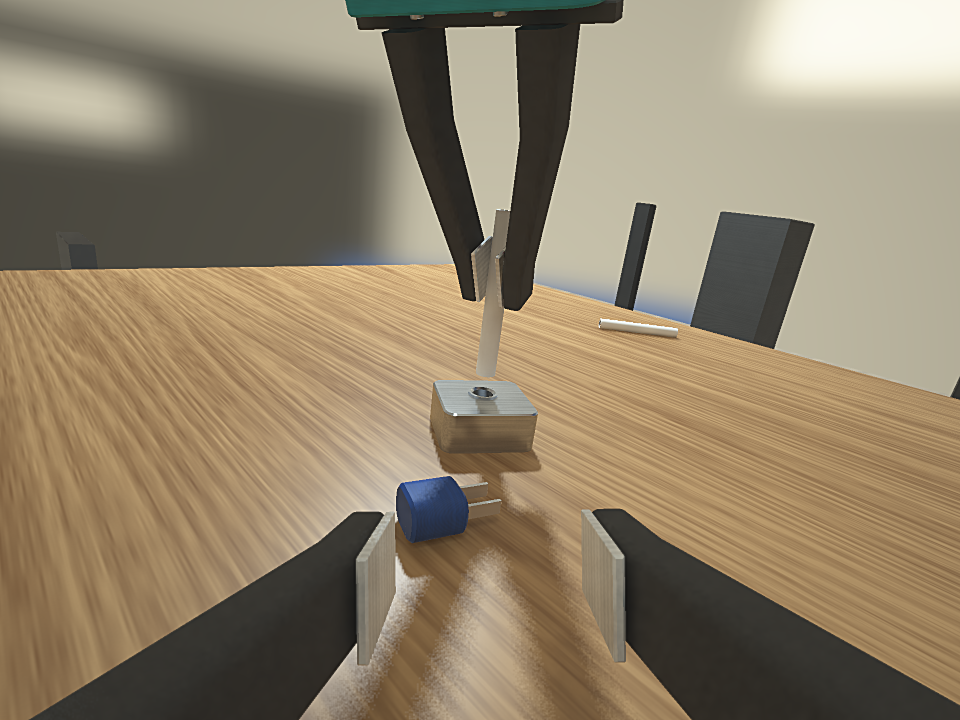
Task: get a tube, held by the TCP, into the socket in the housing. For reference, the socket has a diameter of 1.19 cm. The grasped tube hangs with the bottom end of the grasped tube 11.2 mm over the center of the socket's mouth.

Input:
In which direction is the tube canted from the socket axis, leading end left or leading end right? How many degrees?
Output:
0°
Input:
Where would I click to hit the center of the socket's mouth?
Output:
x=483, y=391
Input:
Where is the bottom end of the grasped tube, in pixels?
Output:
x=485, y=373
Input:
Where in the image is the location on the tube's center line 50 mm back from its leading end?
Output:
x=496, y=286
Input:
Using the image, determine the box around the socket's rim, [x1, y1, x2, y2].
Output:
[472, 387, 493, 395]
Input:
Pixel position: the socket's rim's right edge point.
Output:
x=493, y=393
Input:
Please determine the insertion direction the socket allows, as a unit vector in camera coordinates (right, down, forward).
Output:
[-0.12, 0.94, 0.32]
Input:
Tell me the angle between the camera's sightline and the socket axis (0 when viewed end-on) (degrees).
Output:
68°
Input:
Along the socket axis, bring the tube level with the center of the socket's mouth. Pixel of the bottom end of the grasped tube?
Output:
x=483, y=391
